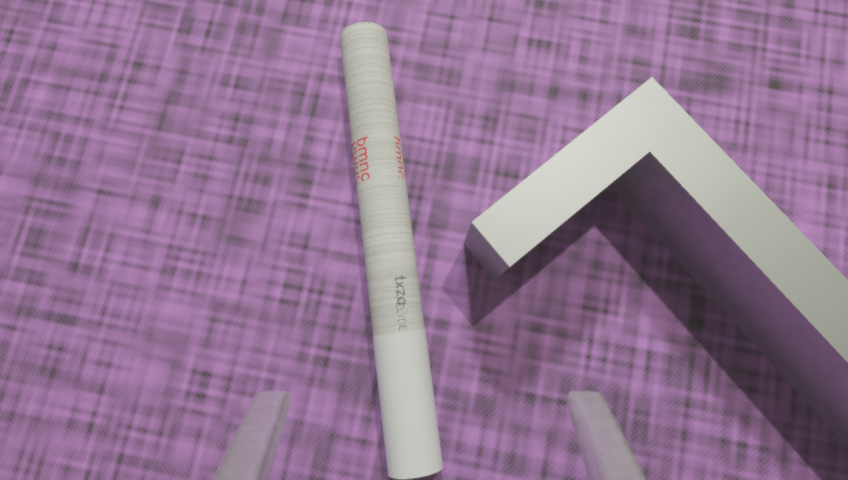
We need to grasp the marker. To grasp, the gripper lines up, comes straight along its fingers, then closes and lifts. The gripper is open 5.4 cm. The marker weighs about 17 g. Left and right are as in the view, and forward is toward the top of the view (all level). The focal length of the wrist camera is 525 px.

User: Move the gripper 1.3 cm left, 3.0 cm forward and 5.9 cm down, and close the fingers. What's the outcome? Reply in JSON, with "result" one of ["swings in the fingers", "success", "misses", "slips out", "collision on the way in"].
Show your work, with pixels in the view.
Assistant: Open fingertips: [301, 278] and [472, 278]
Their height above the table: 0.6 cm
Way in: clear.
The fingers overlap it by 1.5 cm from their tips.
Width at the pads: 1.6 cm
Once gripped, the pads press on it about 5° from head-on.
Weight: about 17 g
Center of mass: [387, 238]
The pads can hold that.
Answer: {"result": "success"}

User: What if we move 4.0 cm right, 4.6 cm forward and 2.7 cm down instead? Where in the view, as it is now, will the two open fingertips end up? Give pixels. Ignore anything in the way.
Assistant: [476, 201] and [684, 201]
